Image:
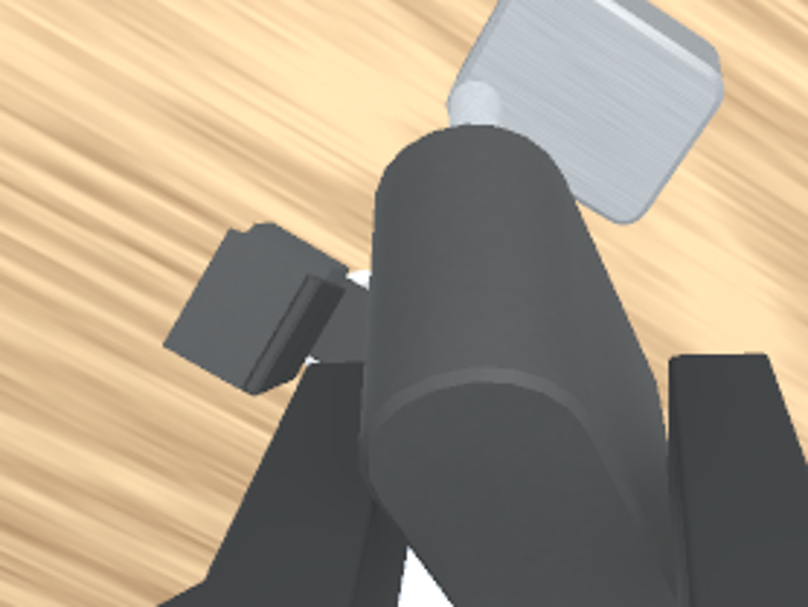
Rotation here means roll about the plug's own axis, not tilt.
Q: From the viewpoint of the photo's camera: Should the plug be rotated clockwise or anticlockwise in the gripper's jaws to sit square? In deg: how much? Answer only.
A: 19 degrees clockwise
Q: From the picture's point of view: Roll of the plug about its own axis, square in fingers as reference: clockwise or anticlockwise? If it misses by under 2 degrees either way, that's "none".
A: Anticlockwise
